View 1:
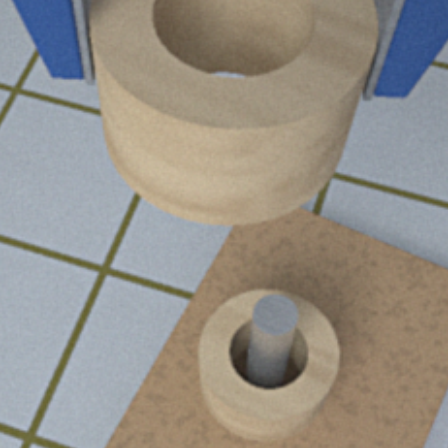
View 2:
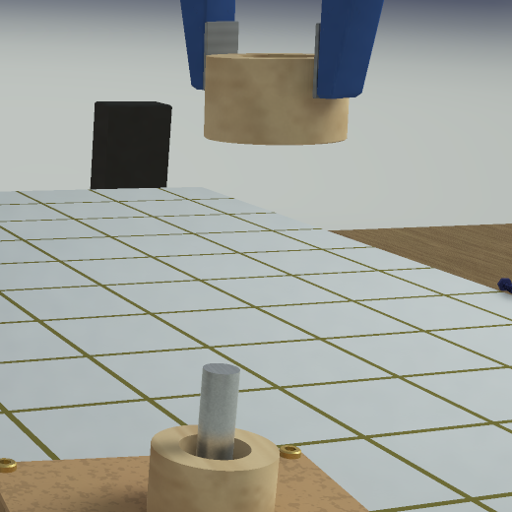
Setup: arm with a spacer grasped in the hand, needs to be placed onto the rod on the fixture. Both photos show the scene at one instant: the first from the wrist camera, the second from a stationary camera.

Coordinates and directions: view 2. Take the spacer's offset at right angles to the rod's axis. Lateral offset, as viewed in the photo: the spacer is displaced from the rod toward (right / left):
Right
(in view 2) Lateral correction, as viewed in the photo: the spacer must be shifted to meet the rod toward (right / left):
Left
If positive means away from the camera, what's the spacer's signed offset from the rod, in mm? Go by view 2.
-8.3 mm
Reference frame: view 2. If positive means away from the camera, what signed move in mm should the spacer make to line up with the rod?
+8.3 mm
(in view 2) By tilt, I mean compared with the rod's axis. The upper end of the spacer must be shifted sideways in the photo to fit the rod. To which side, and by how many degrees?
Right, 3°
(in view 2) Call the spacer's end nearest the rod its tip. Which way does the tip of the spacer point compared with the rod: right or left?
Right
